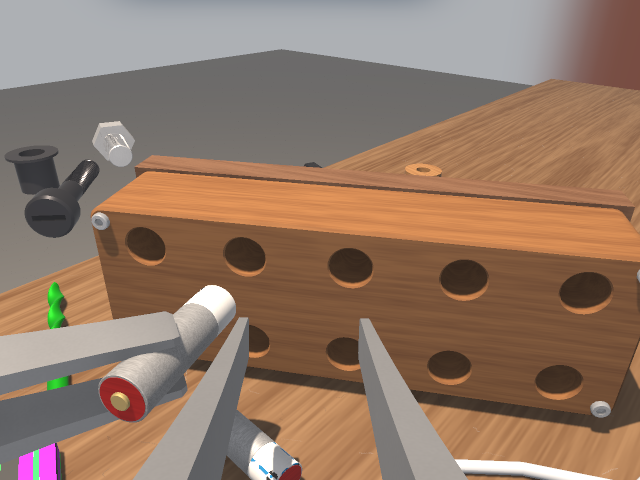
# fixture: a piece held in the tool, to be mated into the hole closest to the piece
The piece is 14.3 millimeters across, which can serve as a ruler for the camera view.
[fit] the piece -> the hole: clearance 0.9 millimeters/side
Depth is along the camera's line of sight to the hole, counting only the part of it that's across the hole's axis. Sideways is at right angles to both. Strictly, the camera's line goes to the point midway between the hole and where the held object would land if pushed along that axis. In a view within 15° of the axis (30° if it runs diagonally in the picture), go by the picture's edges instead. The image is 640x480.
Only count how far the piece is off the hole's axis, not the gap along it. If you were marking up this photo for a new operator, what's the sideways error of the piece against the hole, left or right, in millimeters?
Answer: Right, 0.7 mm

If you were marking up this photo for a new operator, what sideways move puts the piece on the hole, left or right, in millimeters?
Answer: Left, 0.7 mm

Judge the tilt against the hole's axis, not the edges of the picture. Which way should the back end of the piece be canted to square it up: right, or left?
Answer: It should be canted right.

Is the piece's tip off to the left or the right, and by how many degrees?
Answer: The right, 8°

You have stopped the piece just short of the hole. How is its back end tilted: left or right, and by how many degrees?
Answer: Left, 8°

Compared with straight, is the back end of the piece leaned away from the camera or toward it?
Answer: Toward the camera

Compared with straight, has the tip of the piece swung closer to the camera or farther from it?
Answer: farther

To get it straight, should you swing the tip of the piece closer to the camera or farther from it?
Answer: closer
